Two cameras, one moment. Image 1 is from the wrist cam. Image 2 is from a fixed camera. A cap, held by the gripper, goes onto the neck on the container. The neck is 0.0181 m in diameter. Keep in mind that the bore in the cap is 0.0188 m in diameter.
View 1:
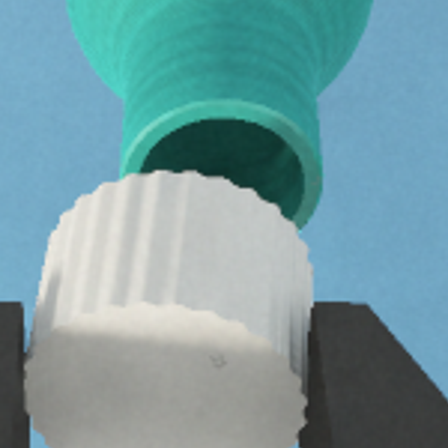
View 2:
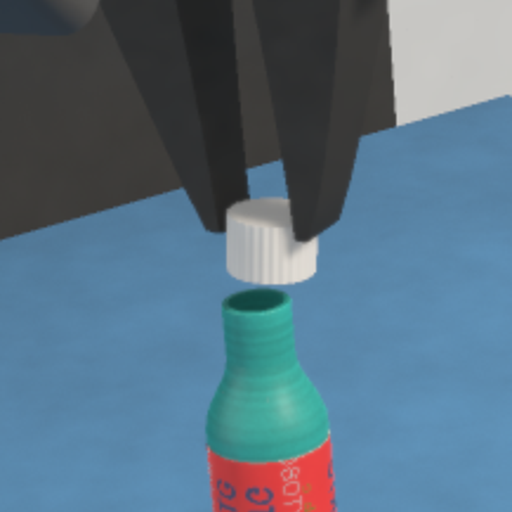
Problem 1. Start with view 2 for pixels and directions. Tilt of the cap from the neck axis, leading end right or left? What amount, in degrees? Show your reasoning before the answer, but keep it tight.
Leading end at (271, 268)
10 mm back along its center line: (271, 231)
If it were straight, that would be at (268, 232)
The difference has a component of 3.5 px right
At about 3.9 px/mm, that's 3.5 / 3.9 = 0.9 mm
Its tail end leans asin(0.9 / 10) = 5° that way, so its leading end points left
Answer: left, 5 degrees

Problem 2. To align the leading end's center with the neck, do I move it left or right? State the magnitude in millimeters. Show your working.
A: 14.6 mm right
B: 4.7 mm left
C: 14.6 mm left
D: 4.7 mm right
Leading end at (271, 268), neck at (256, 300)
Gap along the axis ≈ 8.2 mm
Pushed straight on, it lands at (274, 298)
Its miss has a component of 18.3 px right
Scale that way ≈ 3.87 px/mm
Offset = 18.3 / 3.87 = 4.7 mm
Answer: B
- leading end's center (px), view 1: (178, 272)
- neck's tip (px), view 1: (221, 186)
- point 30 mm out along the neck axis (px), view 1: (223, 432)
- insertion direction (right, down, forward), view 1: [0.04, -0.71, 0.71]
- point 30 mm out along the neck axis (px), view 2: (246, 190)
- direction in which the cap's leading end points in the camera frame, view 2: [-0.01, 0.97, 0.25]
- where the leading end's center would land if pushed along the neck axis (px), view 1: (179, 213)

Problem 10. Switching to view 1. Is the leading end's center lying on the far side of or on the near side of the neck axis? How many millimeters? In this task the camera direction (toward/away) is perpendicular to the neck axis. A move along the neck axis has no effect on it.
far side, 3.0 mm

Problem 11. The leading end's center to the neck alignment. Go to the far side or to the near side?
near side
